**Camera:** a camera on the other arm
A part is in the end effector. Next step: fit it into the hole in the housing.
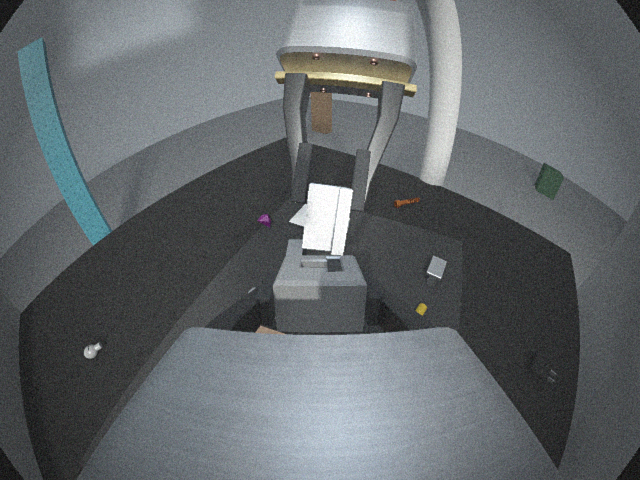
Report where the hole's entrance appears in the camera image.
(321, 263)
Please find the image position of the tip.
(321, 248)
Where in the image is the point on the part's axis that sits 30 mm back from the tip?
(327, 200)
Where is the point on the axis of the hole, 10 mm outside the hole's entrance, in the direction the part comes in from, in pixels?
(321, 248)
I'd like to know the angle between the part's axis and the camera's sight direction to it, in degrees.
73 degrees
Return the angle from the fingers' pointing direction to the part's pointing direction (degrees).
8 degrees
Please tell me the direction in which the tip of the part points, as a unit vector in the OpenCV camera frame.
[-0.12, 0.96, 0.25]
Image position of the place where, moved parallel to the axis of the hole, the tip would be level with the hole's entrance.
(321, 264)
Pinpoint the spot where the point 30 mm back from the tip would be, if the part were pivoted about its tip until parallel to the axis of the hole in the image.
(321, 200)
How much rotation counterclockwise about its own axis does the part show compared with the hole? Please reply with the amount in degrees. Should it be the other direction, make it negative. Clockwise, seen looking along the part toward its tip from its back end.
2
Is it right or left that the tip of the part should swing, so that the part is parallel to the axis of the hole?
right
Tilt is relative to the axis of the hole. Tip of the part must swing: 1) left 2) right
2
